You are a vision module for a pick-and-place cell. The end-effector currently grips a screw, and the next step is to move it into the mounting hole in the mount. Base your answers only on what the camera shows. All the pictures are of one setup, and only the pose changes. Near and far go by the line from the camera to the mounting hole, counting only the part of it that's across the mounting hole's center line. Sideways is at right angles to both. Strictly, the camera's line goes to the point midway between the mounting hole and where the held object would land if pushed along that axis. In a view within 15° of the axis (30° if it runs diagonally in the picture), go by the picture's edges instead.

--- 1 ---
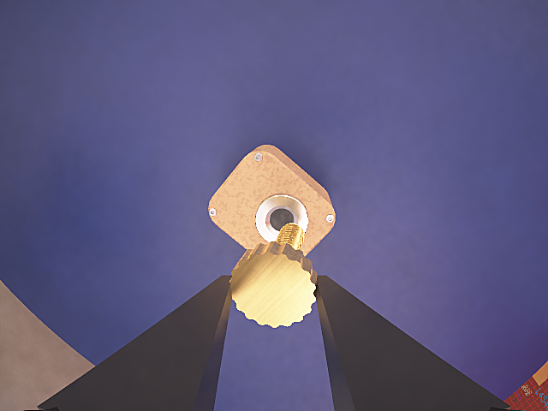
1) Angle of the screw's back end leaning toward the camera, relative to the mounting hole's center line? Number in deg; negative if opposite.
0
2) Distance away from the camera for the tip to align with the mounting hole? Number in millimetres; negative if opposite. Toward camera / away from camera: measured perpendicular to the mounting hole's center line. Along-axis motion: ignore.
-1.6
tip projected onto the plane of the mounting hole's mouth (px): (292, 225)

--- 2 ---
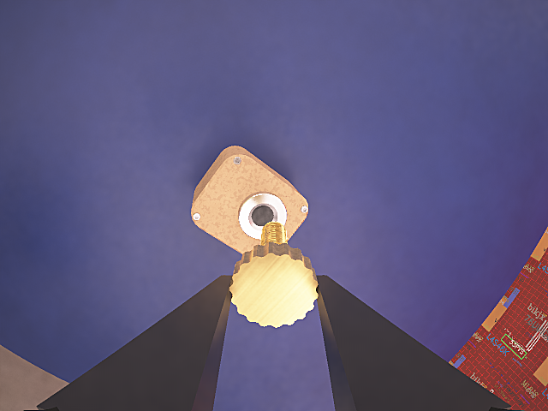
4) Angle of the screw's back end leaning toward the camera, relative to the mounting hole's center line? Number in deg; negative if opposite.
+7
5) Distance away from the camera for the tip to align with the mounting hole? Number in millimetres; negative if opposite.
+2.1
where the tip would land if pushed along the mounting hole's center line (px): (264, 212)

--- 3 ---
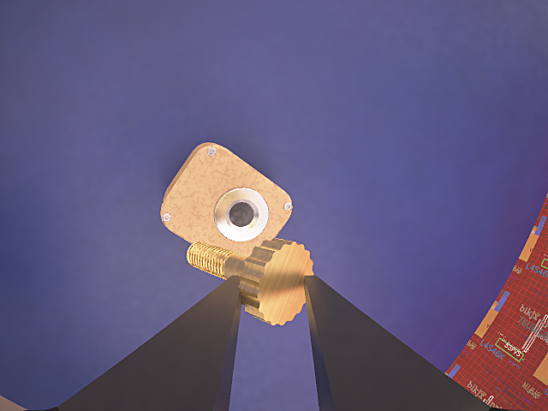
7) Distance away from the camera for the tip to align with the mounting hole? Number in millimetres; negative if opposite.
-4.6
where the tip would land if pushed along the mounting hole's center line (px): (195, 242)

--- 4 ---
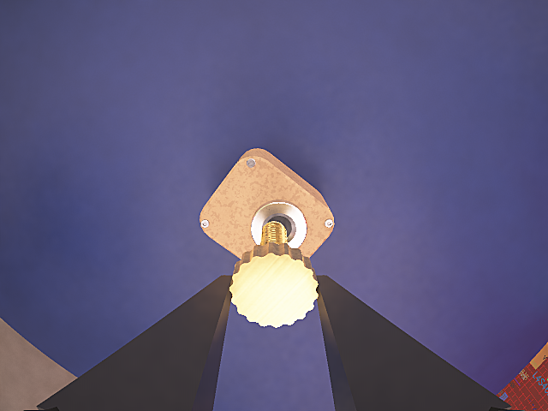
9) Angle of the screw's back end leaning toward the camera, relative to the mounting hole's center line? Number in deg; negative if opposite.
0
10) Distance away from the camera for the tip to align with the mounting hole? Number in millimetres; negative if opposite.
-0.3
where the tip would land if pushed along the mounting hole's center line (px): (274, 230)

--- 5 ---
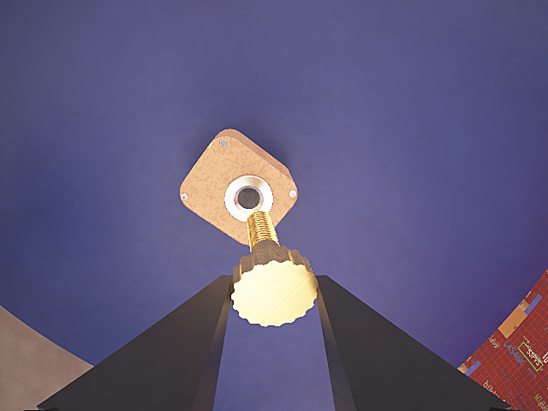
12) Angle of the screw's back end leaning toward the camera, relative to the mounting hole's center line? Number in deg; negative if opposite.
-4
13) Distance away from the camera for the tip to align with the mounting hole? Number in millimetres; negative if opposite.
0.0
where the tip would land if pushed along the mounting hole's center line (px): (257, 199)

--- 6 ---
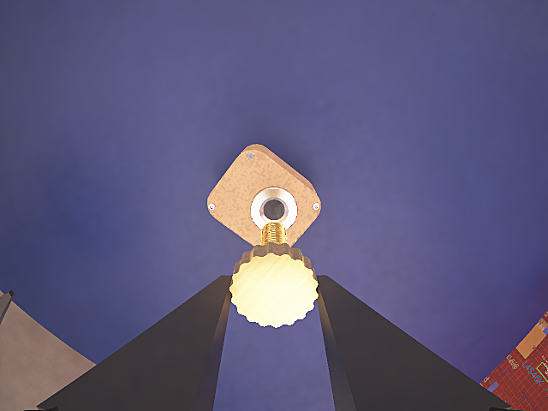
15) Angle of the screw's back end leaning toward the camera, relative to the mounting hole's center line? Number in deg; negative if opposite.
0
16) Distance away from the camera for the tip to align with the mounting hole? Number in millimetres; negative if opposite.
0.0
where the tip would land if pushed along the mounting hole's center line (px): (274, 211)

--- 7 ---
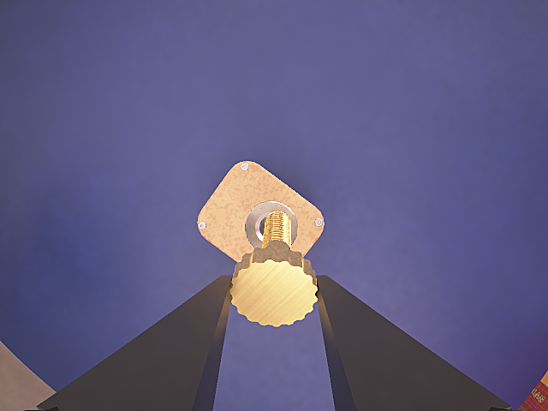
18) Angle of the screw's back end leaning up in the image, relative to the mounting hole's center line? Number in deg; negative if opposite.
-19
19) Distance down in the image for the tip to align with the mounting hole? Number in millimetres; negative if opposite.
+5.3
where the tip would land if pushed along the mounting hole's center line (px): (277, 217)

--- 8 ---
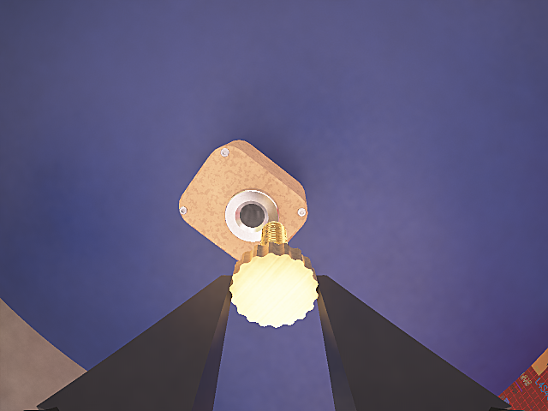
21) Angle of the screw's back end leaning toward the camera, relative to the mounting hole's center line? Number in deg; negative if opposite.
+1
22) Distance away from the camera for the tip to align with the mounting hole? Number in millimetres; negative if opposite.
-1.7
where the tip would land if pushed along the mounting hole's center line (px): (274, 226)
